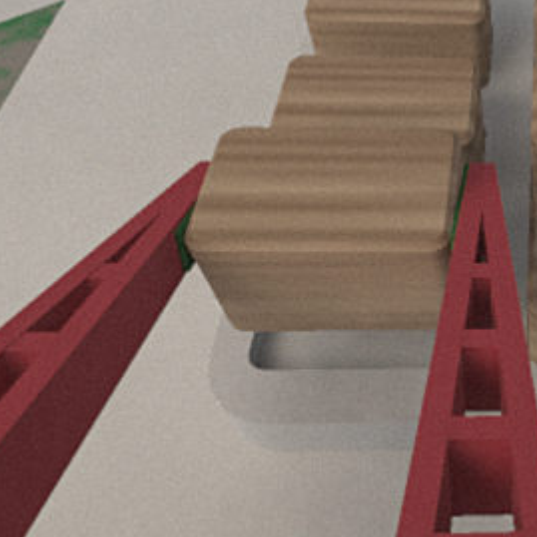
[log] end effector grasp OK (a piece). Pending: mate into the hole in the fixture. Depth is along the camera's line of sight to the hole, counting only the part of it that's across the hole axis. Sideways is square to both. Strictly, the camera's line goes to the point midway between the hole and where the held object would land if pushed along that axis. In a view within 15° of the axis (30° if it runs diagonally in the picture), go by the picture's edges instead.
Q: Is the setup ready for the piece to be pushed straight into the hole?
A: Yes. It's lined up and straight, so push it straight in.

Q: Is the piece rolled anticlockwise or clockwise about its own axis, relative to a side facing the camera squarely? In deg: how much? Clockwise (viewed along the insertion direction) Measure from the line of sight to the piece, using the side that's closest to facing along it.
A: 22.0° clockwise
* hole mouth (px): x=367, y=307
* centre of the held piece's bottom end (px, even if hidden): x=357, y=272
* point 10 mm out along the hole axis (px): x=357, y=272
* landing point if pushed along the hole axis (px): x=367, y=307
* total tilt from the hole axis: 0.2°
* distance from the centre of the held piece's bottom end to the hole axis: 0.0 mm
